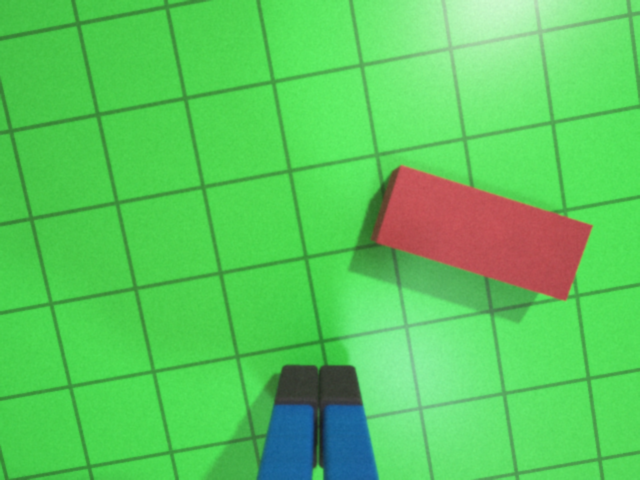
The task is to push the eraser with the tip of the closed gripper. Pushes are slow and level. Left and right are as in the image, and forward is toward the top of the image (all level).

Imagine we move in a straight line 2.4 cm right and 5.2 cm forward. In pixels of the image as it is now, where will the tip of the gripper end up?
(409, 203)

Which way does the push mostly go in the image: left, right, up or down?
up

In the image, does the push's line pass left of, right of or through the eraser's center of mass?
Left of it

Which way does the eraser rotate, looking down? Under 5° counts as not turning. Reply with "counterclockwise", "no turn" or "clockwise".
clockwise
